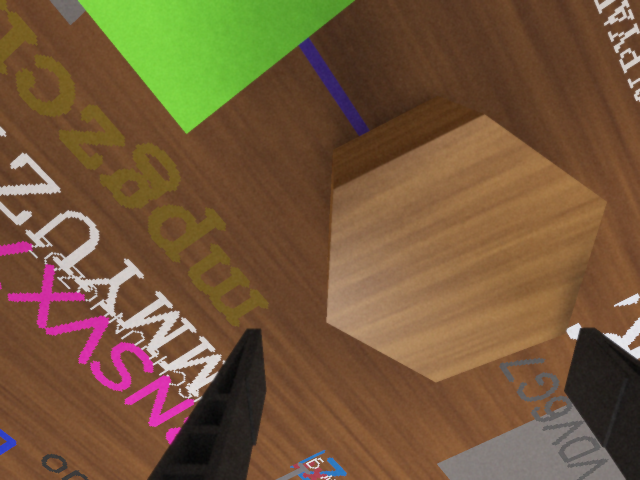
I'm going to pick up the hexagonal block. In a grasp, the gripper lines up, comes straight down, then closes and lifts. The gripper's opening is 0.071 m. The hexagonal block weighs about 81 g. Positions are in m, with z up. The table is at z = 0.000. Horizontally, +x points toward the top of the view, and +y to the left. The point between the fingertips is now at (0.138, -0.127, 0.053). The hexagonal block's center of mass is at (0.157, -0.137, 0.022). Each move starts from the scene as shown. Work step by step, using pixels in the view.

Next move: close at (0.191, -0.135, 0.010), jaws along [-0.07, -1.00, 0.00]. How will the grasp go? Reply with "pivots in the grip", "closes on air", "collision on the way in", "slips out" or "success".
Open fingertips: (306, 93) and (563, 112)
Their height above the table: 0.010 m
Way in: clear.
The fingers overlap it by 0.033 m from their tips.
They meet a corner or a slope.
That's too steep for friction to hold.
Answer: slips out

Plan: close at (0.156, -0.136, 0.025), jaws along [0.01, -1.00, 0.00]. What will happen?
Open fingertips: (309, 239) and (568, 239)
Their height above the table: 0.025 m
Way in: clear.
The fingers overlap it by 0.018 m from their tips.
Width at the pads: 0.060 m
Once gripped, the pads press on it head-on.
Weight: about 81 g
Center of mass: (436, 231), 0.001 m horizontally from the middle of where it's gripped
The pads can hold that.
Answer: It's held firmly, and lifts cleanly.

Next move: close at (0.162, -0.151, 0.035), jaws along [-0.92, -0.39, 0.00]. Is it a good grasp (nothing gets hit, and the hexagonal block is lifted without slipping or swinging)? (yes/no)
Open fingertips: (470, 95) and (540, 344)
Their height above the table: 0.035 m
Way in: clear.
The fingers overlap it by 0.008 m from their tips.
Width at the pads: 0.060 m
Once gripped, the pads press on it head-on.
Weight: about 81 g
Center of mass: (436, 231), 0.015 m horizontally from the middle of where it's gripped
The pads can hold that.
Answer: yes
